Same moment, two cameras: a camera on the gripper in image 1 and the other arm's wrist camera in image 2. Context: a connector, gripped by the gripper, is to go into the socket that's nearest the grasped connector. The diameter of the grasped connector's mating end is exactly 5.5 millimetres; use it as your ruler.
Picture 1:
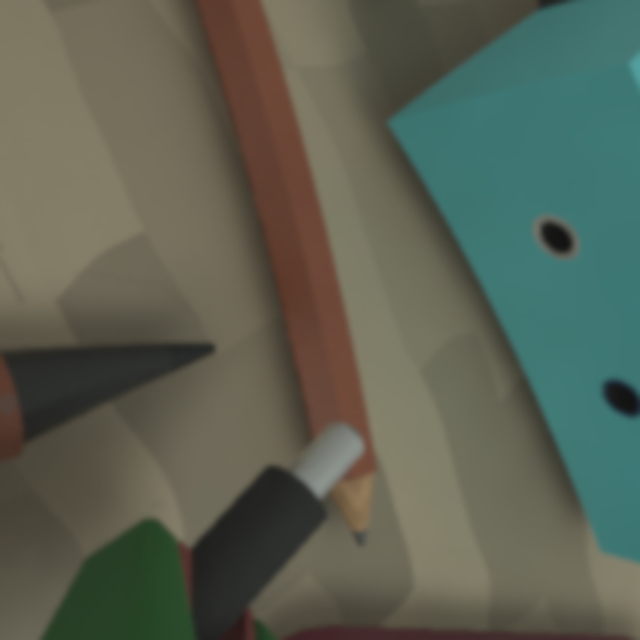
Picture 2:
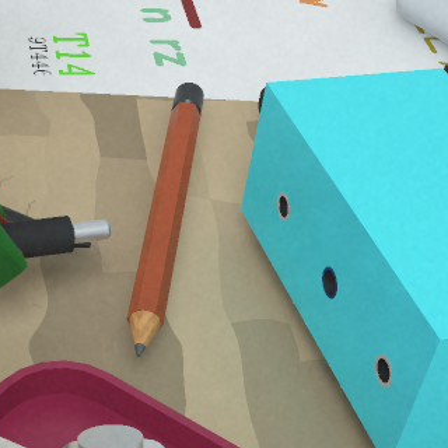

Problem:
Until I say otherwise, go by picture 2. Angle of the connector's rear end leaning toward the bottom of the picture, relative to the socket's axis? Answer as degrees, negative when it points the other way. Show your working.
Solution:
Tip at [108, 228]
20 mm back along its center line: [36, 238]
If it were straight, that would be at [36, 237]
The difference has a component of 0.5 px toward the bottom of the picture
At about 3.78 px/mm, that's 0.5 / 3.78 = 0.1 mm
Its rear end leans asin(0.1 / 20) = 0° that way
Answer: 0
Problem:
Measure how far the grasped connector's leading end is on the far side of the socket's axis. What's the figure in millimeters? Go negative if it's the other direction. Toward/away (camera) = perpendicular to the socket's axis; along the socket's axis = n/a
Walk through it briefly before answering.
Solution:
Picture 2: tip at [108, 228], socket at [283, 206]
Picture 1: tip at [350, 433], socket at [556, 237]
Let g be the gap along the axis, d the offset away from picture 2's camera, and s the offset downward in picture 2
s ≈ 0.3 mm
In picture 2 it looks 47.4 mm out along the axis: 0.91 g + 0.41 d = 47.4
In picture 1 it looks -2.9 mm across the axis (right is positive): -0.99 d + 0.13 s = -2.9
Solving: g = 50.8 mm, d = 3.0 mm
Answer: 3.0
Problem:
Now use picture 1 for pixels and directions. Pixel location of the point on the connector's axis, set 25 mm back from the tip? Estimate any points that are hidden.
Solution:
[221, 575]
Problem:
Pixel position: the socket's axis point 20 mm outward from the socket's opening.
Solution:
[494, 307]
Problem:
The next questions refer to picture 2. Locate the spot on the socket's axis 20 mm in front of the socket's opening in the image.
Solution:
[217, 214]
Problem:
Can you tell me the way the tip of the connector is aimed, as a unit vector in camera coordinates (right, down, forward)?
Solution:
[0.94, -0.15, 0.29]
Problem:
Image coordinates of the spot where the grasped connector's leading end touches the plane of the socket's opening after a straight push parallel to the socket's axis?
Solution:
[279, 208]
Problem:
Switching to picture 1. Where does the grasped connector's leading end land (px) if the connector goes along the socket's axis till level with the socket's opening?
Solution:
[540, 227]
